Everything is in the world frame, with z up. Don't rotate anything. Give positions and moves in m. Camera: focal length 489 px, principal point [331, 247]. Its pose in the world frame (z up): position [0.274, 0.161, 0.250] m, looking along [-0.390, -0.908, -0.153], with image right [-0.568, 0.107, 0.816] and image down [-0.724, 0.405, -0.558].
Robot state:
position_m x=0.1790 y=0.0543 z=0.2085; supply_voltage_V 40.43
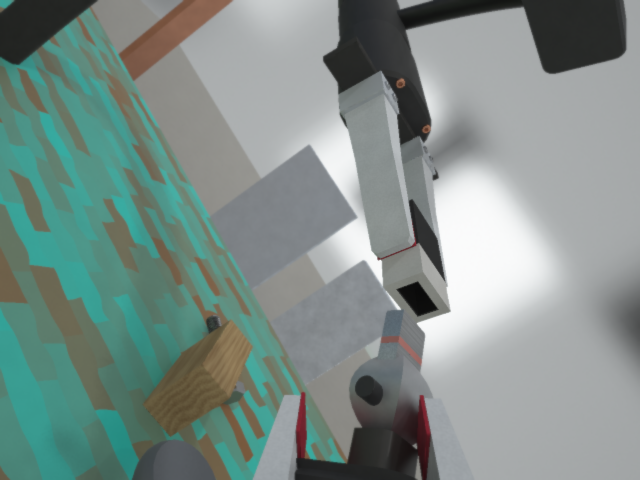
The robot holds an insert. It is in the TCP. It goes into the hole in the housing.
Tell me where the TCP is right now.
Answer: x=0.1790 y=0.0543 z=0.2085
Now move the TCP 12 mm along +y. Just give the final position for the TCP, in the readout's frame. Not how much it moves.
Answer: x=0.1790 y=0.0663 z=0.2085
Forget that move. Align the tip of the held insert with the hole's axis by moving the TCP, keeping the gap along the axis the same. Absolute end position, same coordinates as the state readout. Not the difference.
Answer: x=0.1579 y=0.0486 z=0.2051
